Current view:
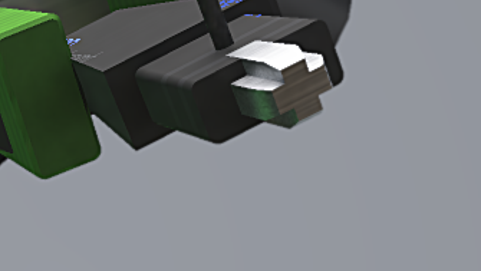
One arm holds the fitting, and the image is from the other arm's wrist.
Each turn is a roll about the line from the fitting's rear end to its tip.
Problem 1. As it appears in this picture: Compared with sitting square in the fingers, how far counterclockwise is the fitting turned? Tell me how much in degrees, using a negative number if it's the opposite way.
+5
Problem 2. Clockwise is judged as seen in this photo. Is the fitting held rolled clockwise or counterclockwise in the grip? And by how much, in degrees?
Counterclockwise, 5 degrees
